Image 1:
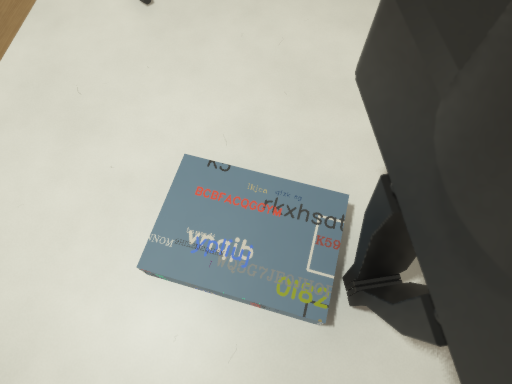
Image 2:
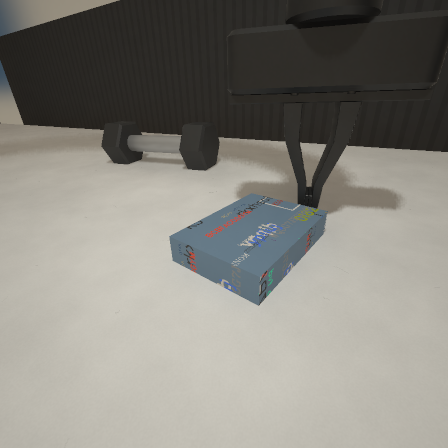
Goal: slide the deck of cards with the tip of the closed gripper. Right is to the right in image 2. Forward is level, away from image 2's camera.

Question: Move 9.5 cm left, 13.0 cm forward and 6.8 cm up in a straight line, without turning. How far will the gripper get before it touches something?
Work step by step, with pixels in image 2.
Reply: Path of the gripper's tip: (306, 208) to (198, 111)
Height above the table: 0.8 cm to 7.6 cm
Nothing is in the way.
Answer: All the way
